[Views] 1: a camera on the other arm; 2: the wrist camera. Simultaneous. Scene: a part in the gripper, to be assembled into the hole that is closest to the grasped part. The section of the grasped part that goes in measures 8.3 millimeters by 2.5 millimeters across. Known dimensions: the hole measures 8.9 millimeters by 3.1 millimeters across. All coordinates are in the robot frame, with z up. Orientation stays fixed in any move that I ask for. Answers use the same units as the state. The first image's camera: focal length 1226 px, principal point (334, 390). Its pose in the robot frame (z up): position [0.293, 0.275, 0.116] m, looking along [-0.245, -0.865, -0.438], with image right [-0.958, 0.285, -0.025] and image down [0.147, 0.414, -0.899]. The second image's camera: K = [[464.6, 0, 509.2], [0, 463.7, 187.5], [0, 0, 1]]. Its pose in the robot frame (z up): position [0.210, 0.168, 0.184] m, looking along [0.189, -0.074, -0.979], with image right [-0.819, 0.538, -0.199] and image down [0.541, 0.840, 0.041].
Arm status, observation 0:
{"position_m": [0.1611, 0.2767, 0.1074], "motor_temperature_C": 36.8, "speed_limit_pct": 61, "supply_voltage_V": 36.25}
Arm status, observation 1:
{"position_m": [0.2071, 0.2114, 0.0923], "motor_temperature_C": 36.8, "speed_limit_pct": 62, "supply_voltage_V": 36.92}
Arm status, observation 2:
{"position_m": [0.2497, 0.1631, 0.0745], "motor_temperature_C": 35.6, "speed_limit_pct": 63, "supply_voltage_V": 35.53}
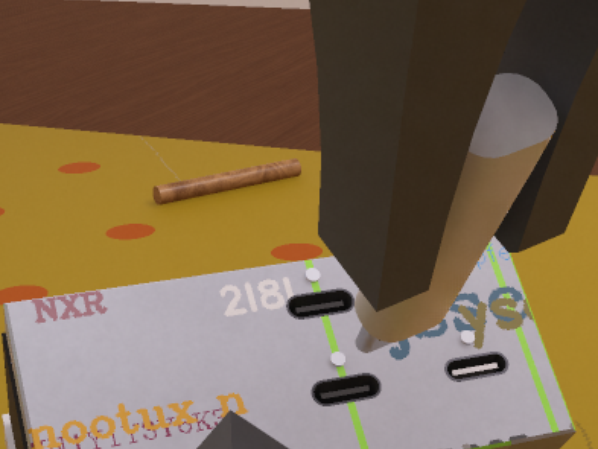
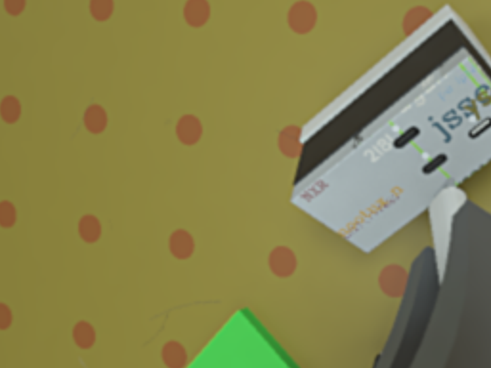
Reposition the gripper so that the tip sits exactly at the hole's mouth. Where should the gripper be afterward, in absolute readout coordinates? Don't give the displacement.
[0.2518, 0.1534, 0.0632]
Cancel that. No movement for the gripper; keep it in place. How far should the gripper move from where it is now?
[0.0000, 0.0000, 0.0000]
